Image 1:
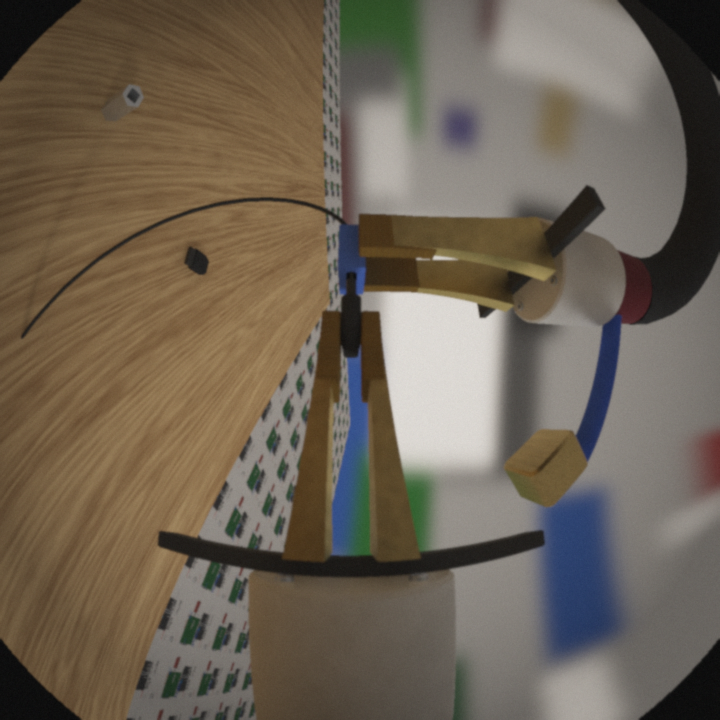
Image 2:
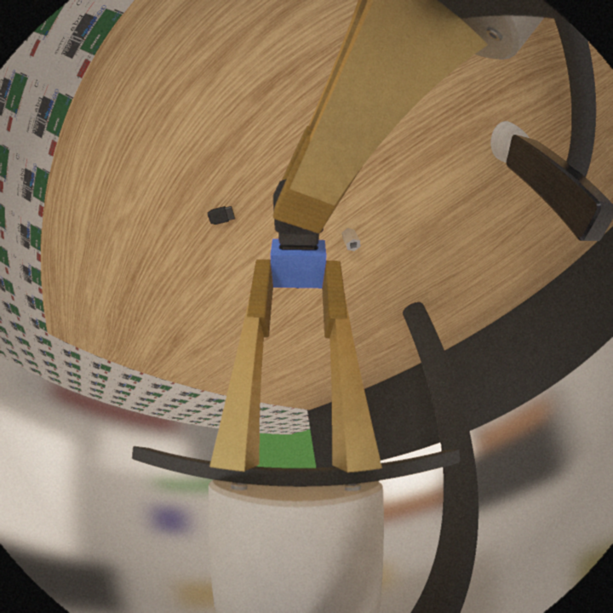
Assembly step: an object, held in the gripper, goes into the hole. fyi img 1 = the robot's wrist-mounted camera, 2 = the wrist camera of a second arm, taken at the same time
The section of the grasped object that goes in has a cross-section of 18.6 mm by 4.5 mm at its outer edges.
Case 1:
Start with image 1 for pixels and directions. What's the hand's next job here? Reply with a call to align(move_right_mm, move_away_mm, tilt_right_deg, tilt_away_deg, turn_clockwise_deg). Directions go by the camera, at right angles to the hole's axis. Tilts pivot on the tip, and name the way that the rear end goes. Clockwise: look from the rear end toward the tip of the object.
align(0.0, 0.0, 0, 0, 0)
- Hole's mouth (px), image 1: (351, 282)
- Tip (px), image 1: (351, 287)
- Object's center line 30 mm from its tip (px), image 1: (350, 351)
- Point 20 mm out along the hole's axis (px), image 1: (351, 322)
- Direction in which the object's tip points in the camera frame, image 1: [0.00, -0.97, 0.23]
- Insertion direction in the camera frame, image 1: [0.00, -0.97, 0.23]
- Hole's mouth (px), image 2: (298, 247)
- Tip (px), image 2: (298, 242)
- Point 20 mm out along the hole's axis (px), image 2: (299, 212)
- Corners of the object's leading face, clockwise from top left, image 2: (279, 238), (318, 239), (318, 246), (278, 245)
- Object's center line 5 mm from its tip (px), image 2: (298, 233)
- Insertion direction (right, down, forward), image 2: [-0.04, 0.56, 0.83]
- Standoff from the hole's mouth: 3 mm
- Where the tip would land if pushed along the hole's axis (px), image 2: (298, 247)
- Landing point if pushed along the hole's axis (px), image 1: (351, 282)
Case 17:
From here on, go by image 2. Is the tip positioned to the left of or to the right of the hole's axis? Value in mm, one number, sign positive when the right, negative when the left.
0
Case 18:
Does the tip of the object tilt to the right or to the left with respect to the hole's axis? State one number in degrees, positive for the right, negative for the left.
0
